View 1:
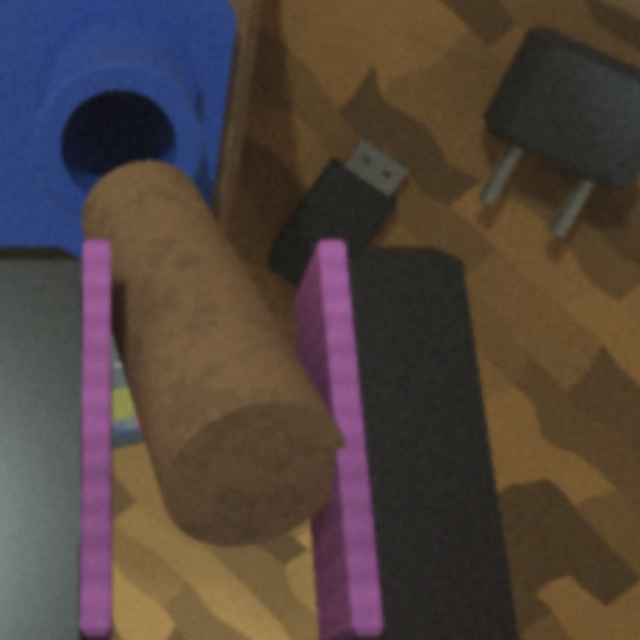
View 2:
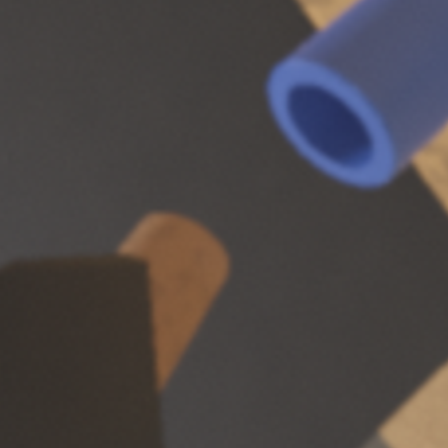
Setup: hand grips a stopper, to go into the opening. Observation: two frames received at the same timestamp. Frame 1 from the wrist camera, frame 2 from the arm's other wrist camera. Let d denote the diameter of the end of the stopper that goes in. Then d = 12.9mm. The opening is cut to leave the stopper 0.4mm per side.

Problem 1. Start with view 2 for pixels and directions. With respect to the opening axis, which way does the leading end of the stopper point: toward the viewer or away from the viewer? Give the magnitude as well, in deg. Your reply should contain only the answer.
Away, 17 deg
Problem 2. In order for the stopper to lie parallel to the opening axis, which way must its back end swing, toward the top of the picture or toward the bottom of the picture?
Up
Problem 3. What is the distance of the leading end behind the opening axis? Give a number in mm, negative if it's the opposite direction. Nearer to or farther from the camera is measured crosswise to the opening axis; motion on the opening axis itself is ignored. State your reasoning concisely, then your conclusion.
View 2: leading end at (183, 250), opening at (328, 126)
View 1: leading end at (140, 213), opening at (118, 147)
Let g be the gap along the axis, d the offset away from view 2's camera, and s the offset downward in view 2
s ≈ -0.4 mm
In view 2 it looks 21.5 mm out along the axis: 0.87 g + 0.5 d = 21.5
In view 1 it looks 1.9 mm across the axis (right is positive): -0.94 d - 0.33 s = 1.9
Solving: g = 25.8 mm, d = -1.9 mm
Answer: -1.9
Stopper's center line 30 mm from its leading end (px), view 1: (236, 431)
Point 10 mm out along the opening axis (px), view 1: (119, 169)
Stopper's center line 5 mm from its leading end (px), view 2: (162, 279)
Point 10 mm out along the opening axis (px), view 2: (273, 175)
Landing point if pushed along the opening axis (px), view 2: (331, 118)
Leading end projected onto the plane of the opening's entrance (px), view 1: (134, 148)
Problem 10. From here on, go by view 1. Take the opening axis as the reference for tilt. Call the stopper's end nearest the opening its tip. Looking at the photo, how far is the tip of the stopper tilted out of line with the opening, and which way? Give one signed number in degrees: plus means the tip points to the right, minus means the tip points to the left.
-12°
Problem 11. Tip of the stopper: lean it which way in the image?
Right
